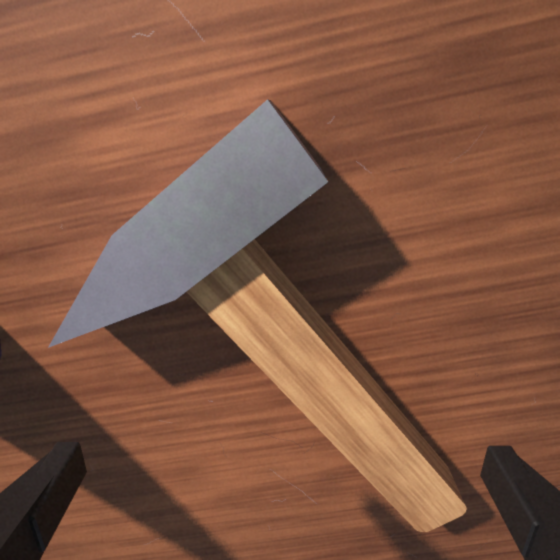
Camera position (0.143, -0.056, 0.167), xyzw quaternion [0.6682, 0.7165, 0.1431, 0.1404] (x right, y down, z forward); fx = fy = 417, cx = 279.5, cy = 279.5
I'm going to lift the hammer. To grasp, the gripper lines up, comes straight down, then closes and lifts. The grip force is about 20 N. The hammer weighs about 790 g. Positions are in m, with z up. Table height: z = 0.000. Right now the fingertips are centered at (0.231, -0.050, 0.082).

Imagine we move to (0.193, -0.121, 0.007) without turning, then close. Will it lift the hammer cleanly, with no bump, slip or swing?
No.

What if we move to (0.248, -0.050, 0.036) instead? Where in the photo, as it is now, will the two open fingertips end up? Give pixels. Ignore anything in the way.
(142, 396) and (419, 398)

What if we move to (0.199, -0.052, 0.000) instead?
(156, 247) and (412, 248)

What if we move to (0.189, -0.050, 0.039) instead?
(128, 254) and (458, 256)

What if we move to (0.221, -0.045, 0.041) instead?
(147, 343) and (454, 345)

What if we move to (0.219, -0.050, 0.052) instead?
(120, 354) and (452, 356)

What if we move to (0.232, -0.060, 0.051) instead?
(97, 384) and (413, 386)

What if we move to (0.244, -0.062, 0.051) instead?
(96, 411) and (402, 414)
